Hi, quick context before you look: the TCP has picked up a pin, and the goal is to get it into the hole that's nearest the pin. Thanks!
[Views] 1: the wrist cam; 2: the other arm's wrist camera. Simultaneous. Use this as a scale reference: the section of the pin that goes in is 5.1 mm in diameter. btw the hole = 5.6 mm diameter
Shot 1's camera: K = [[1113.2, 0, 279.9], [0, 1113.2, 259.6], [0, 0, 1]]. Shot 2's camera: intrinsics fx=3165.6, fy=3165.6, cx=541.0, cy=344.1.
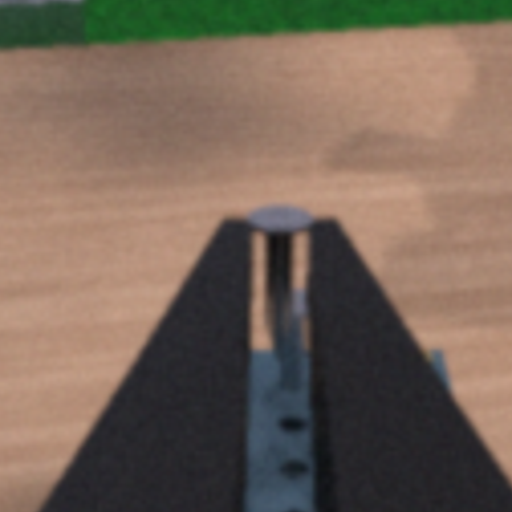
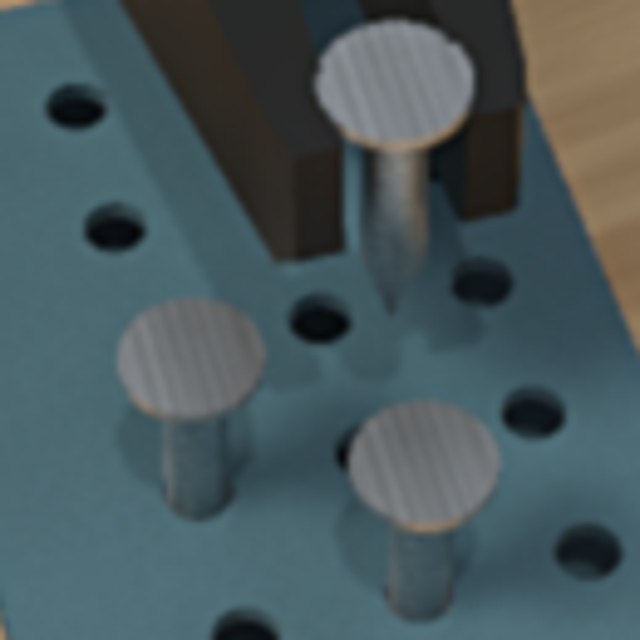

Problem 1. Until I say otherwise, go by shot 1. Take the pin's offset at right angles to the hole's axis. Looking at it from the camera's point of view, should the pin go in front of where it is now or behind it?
behind
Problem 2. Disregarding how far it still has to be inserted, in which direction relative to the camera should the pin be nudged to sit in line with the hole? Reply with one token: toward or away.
away
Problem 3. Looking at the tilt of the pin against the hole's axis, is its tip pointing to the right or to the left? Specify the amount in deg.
Left, 1 degree
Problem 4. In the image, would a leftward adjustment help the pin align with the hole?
No
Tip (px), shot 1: (278,360)
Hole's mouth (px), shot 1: (292,424)
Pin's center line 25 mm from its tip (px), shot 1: (280,234)
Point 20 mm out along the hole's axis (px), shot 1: (292,331)
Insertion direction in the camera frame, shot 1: [0.01, 0.90, 0.43]
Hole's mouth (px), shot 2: (368,452)
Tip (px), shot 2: (393,313)
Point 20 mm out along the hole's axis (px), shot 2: (371,305)
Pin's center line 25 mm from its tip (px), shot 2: (395,109)
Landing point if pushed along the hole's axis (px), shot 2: (389,423)
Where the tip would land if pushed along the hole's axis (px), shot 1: (279,430)
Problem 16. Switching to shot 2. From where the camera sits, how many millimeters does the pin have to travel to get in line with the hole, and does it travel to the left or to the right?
2 mm, to the left
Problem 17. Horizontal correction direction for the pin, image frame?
left
